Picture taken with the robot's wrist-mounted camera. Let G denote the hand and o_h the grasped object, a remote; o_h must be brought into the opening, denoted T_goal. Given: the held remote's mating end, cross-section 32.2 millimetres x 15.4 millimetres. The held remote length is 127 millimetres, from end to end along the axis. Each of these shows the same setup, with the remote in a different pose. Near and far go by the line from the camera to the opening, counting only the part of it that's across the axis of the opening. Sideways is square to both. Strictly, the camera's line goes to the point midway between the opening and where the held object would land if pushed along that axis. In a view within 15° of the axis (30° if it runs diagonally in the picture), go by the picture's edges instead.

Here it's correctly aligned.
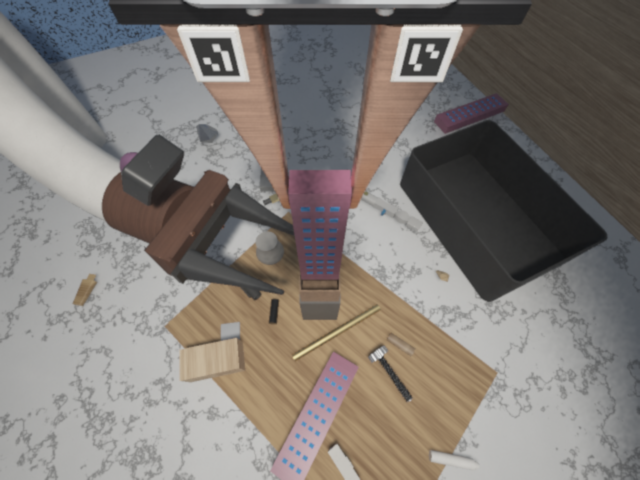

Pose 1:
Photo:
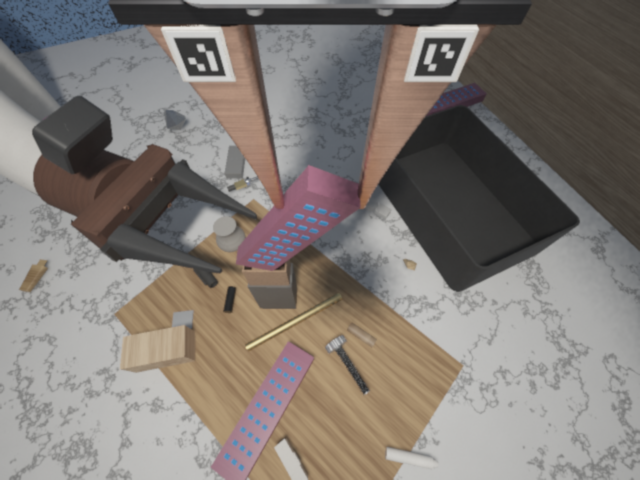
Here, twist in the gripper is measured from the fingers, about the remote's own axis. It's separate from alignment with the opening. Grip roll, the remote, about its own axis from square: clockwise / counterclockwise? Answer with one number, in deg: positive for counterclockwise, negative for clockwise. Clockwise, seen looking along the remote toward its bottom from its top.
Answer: -1
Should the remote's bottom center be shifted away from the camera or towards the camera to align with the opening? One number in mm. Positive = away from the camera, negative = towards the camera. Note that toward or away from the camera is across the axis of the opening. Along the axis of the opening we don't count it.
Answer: 0.8
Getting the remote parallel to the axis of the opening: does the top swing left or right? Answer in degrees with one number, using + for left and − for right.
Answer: 25
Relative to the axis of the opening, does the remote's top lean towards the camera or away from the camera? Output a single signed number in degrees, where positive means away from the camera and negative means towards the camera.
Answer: -17
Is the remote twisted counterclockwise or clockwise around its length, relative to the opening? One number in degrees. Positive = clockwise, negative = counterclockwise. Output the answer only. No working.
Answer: -1

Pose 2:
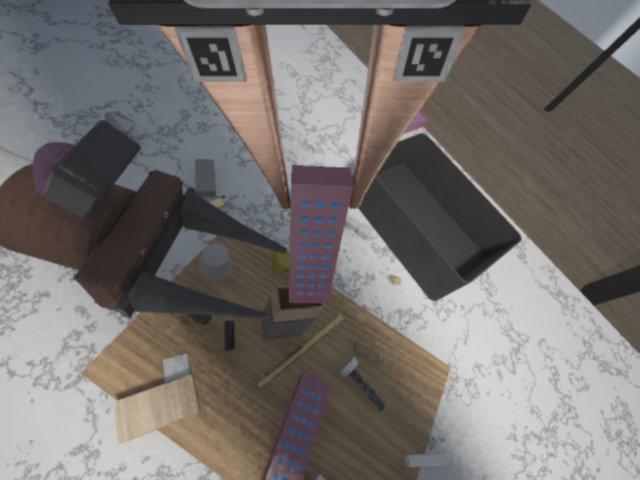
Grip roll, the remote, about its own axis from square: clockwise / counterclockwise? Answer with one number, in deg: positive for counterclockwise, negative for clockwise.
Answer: 2
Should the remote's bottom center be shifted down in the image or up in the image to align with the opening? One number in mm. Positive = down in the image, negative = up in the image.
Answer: 0.9
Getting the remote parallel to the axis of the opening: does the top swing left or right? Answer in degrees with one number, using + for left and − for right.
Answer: -10
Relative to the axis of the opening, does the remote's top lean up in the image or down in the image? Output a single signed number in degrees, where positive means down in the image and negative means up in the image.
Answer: -10
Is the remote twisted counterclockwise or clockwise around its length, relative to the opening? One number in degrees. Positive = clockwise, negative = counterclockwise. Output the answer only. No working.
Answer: 10

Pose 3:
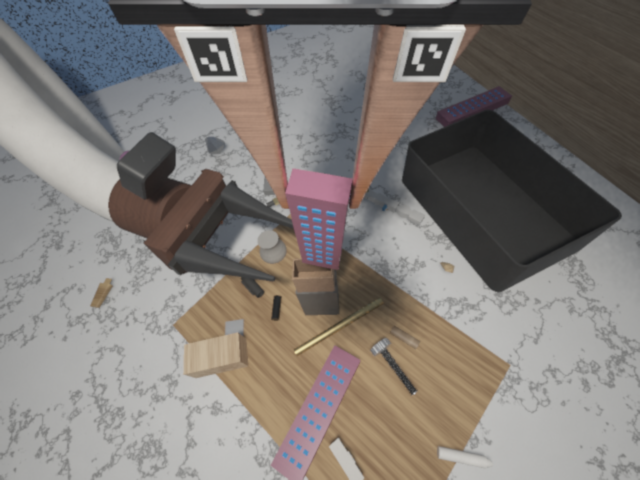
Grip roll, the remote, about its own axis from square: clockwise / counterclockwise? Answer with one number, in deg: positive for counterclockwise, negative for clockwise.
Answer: -12
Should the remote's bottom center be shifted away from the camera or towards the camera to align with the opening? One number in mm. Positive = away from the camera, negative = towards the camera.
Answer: 2.4
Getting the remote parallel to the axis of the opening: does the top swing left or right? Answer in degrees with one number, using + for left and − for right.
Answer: 2
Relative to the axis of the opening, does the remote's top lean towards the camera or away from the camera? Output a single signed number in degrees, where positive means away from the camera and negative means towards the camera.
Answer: -11
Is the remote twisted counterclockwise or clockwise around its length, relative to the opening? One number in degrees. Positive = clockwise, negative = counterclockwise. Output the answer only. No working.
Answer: 13

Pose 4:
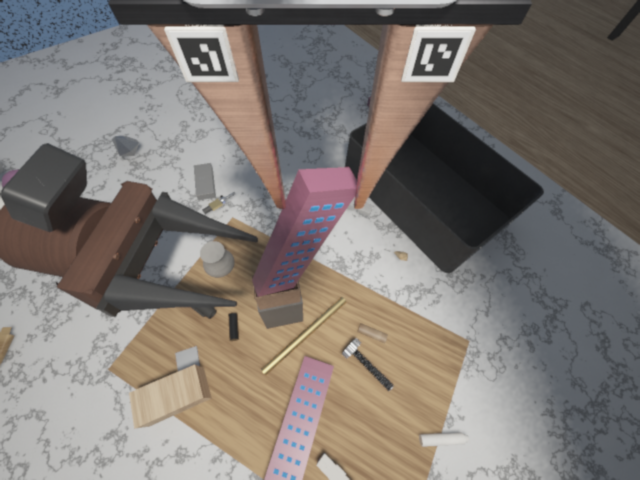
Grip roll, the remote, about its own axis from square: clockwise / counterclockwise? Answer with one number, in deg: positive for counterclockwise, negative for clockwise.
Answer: 25
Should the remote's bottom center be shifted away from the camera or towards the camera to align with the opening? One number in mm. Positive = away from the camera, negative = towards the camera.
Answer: 2.9
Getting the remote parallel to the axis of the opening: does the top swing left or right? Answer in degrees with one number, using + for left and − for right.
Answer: 20
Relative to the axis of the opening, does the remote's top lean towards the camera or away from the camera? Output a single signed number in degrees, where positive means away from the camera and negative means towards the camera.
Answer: 2
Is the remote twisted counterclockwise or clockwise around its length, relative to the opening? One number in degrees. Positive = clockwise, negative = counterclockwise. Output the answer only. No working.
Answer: -11

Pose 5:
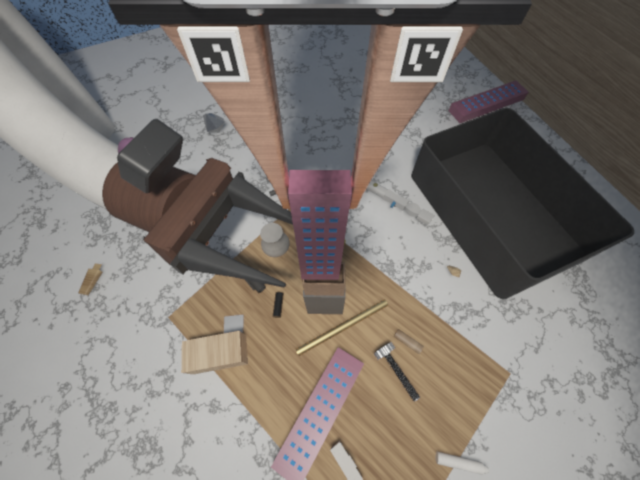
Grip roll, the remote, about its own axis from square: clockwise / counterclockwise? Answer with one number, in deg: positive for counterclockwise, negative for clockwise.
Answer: 0
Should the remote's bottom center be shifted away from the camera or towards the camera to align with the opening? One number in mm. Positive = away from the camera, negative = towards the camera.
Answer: 1.3
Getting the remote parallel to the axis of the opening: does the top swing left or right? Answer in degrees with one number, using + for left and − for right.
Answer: 2
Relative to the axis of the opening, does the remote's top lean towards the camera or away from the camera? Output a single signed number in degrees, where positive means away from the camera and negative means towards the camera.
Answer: 1
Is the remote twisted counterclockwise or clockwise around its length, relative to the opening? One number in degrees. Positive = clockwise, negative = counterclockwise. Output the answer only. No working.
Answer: -2

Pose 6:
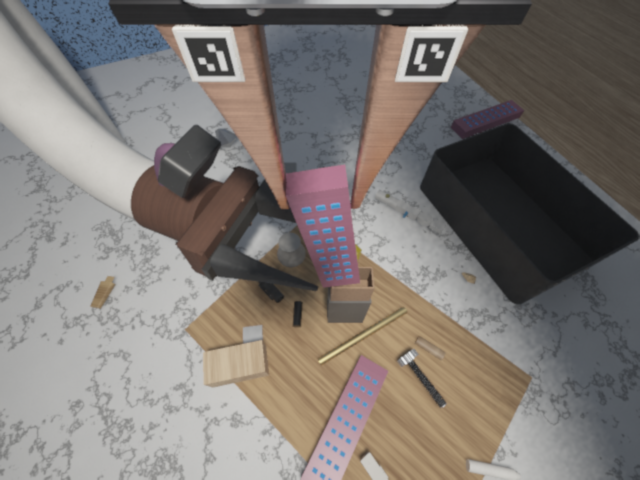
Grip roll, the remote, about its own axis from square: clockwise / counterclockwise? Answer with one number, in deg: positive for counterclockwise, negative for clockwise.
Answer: 3
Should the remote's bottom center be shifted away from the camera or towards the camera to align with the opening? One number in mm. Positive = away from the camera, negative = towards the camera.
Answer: 8.4
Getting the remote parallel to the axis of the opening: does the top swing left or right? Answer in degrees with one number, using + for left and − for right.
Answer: -9
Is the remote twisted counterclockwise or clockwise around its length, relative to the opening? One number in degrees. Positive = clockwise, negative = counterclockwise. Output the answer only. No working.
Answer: -3

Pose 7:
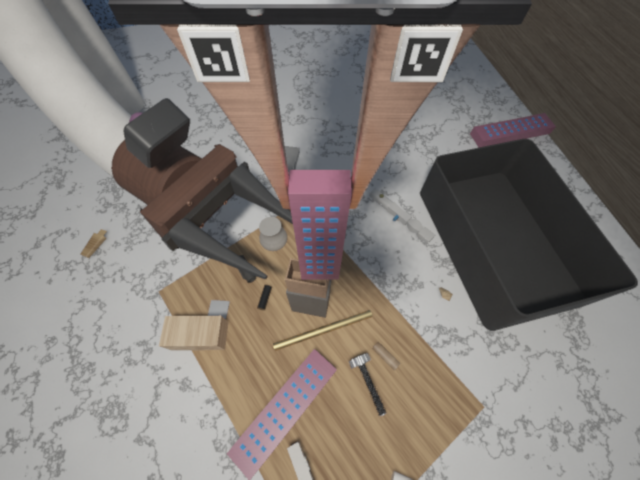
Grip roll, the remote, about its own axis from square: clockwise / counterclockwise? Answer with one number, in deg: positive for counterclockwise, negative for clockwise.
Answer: 0
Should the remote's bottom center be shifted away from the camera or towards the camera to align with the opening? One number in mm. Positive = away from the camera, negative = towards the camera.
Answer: 3.9
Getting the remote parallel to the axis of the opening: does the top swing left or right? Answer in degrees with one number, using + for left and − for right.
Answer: 0
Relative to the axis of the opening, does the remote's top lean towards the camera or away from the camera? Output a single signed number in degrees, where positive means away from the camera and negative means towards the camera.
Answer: 0
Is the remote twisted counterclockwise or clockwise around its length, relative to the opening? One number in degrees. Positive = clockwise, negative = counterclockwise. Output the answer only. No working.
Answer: -11
